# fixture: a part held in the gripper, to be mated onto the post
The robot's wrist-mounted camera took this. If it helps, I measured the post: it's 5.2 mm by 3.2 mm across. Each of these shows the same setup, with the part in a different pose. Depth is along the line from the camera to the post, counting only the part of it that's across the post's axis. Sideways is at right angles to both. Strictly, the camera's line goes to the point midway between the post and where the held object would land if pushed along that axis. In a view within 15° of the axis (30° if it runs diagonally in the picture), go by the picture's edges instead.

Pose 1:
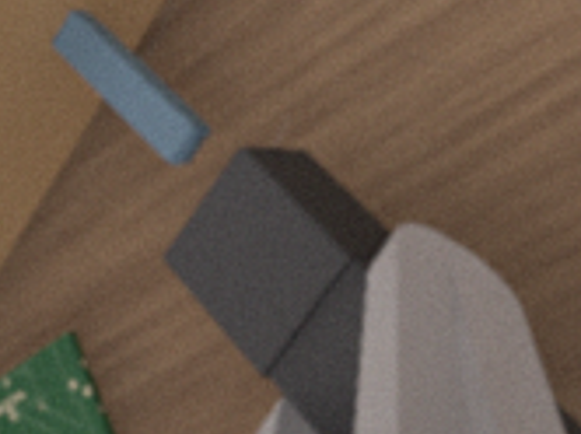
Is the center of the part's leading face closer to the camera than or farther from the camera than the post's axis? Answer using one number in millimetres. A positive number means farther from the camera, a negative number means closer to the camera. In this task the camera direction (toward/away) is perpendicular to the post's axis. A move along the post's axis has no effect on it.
-1.6
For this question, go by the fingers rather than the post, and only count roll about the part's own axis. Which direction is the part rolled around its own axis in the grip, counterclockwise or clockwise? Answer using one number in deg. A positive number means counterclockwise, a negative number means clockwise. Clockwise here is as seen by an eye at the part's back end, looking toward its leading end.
-0.1
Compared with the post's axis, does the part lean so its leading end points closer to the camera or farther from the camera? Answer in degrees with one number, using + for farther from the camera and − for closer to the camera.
1.2
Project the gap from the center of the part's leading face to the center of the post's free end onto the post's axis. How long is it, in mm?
8.7 mm

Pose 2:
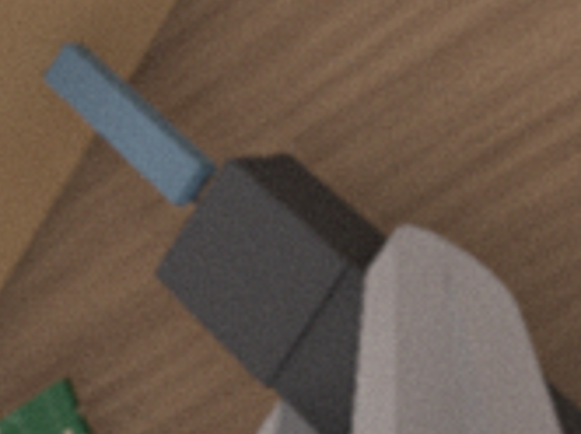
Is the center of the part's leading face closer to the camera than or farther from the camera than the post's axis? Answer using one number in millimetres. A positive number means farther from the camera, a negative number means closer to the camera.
0.0
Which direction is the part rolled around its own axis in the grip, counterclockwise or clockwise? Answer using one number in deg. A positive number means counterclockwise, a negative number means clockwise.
0.0
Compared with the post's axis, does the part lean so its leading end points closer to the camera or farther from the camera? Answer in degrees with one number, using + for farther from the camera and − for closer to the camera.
0.0
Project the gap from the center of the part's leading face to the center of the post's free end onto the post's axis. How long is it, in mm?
3.8 mm

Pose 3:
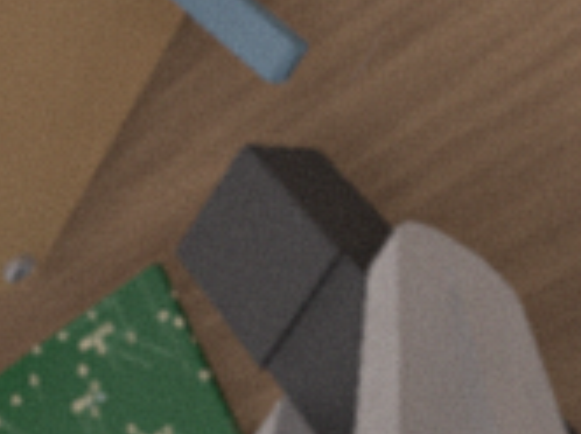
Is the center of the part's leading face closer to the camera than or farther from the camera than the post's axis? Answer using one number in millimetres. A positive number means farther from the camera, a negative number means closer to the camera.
6.9
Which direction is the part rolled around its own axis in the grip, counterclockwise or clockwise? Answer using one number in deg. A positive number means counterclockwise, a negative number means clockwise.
3.7
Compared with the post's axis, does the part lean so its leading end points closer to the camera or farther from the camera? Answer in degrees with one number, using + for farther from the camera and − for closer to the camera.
9.7
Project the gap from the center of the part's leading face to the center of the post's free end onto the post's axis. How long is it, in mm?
3.4 mm

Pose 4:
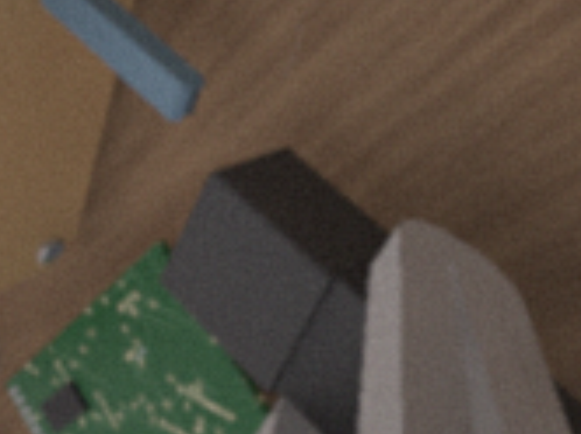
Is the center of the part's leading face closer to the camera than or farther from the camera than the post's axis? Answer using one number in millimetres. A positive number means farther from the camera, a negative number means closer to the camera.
4.3
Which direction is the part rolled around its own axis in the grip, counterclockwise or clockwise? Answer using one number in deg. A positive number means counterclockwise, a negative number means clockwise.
12.8
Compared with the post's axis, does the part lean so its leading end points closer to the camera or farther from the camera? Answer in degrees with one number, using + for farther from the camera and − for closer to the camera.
0.3
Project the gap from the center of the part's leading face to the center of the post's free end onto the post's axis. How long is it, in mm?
9.4 mm

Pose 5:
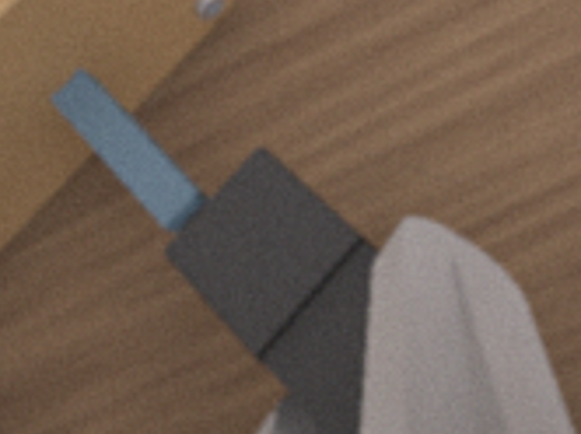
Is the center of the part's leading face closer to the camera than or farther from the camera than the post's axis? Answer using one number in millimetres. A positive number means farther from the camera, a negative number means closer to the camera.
0.0
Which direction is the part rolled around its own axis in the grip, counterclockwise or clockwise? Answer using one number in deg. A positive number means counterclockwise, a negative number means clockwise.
-20.8
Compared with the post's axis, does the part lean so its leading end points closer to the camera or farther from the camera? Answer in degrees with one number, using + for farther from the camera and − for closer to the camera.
9.5
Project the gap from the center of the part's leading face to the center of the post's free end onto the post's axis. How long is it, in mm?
3.8 mm

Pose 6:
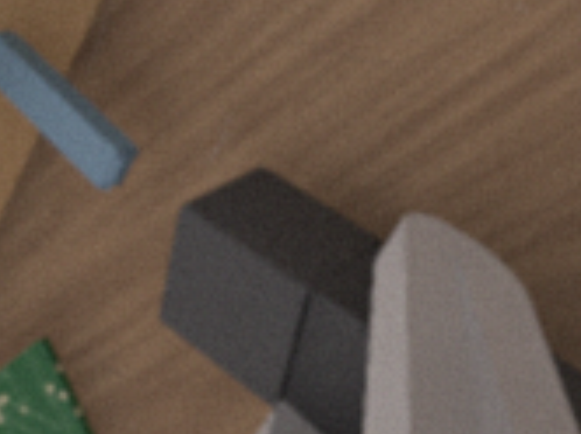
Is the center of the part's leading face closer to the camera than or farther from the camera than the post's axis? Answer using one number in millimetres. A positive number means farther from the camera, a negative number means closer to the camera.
2.1
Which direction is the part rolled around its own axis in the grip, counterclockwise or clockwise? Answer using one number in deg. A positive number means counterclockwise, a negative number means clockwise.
20.3
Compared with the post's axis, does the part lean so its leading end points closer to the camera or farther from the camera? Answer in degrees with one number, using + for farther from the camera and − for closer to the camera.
6.2
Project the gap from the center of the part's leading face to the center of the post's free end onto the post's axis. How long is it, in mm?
12.1 mm
